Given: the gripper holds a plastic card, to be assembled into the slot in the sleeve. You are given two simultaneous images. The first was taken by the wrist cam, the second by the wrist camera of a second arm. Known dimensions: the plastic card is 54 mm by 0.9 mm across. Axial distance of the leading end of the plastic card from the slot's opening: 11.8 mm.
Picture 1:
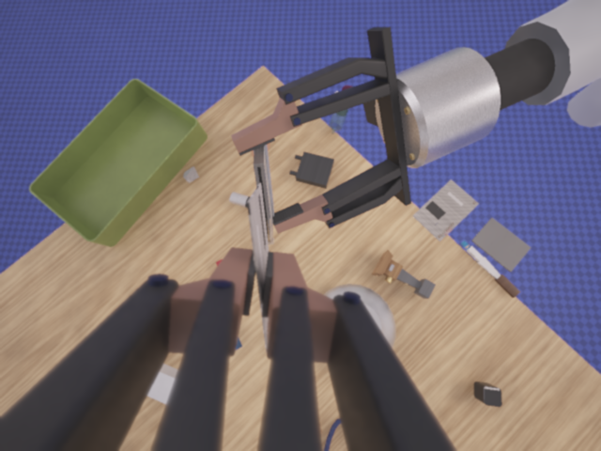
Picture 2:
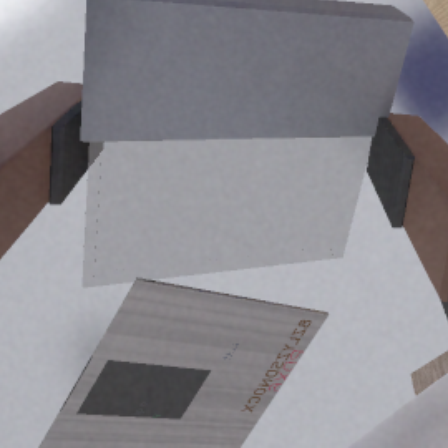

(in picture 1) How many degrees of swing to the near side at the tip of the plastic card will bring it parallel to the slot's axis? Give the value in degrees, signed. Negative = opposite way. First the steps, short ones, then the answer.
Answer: If it were straight, the plastic card would be seen about 34° from end-on
It's seen about 13° from end-on
Its back end leans 34 - 13 = 21° to the near side, so its tip points to the far side
=> 21
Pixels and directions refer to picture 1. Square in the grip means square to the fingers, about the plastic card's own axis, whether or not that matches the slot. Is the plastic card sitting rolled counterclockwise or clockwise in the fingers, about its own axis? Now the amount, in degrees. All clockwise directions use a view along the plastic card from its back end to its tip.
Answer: counterclockwise, 13°
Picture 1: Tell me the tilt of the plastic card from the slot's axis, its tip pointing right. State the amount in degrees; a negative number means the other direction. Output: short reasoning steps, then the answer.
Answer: Tip at [265, 227]
50 mm back along its center line: [262, 250]
If it were straight, that would be at [266, 285]
The difference has a component of 3.3 px left
At about 2.17 px/mm, that's 3.3 / 2.17 = 1.5 mm
Its back end leans asin(1.5 / 50) = 2° that way, so its tip points right
=> 2
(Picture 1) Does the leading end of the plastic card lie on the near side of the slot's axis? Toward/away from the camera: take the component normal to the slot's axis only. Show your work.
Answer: Picture 1: tip at [265, 227], slot at [264, 208]
Picture 2: tip at [242, 297], slot at [222, 262]
Let g be the gap along the axis, d the offset away from picture 1's camera, and s the offset to the right in picture 1
s ≈ 0.5 mm
In picture 1 it looks 11.6 mm out along the axis: 0.5 g + 0.87 d = 11.6
In picture 2 it looks 7.2 mm out along the axis: 0.74 g - 0.27 d + 0.62 s = 7.2
Solving: g = 11.7 mm, d = 6.6 mm
=> no
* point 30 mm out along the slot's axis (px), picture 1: [264, 235]
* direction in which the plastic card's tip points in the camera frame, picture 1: [-0.09, -0.21, 0.97]
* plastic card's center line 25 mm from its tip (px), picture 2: [194, 373]
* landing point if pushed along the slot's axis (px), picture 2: [249, 259]
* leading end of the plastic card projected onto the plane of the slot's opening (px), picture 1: [265, 216]
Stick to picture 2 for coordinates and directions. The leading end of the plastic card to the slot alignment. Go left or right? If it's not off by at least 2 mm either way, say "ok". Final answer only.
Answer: left
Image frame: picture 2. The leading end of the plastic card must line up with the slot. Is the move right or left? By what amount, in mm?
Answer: left, 6.2 mm
